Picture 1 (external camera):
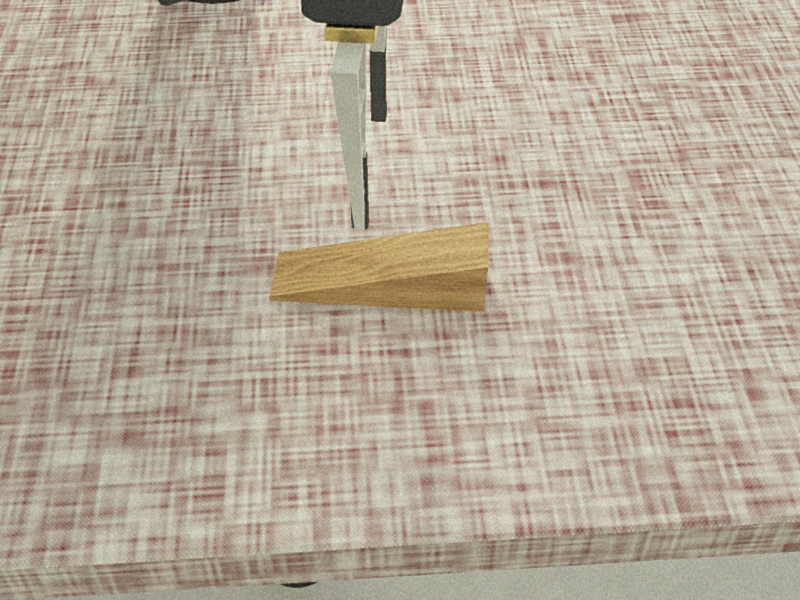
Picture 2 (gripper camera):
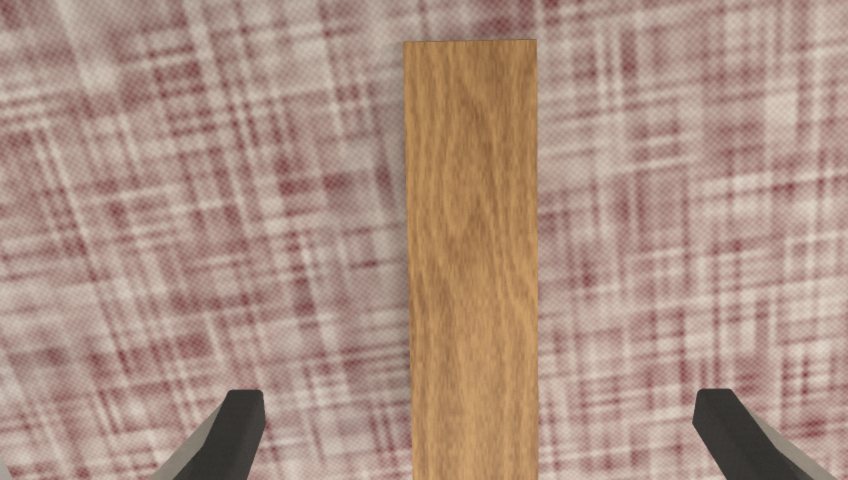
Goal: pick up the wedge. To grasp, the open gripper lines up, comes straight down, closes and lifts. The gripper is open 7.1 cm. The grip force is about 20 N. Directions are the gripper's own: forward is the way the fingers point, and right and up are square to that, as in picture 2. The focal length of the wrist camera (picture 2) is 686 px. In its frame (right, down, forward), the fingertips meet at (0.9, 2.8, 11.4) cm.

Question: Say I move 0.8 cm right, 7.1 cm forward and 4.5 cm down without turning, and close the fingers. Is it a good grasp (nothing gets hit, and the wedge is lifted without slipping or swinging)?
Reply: Yes.

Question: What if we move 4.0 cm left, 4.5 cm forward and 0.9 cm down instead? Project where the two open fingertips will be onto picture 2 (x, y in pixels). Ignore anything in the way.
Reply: (138, 328) and (444, 328)

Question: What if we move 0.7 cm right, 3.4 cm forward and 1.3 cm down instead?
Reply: (333, 367) and (658, 366)

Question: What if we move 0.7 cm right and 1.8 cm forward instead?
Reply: (324, 351) and (697, 351)
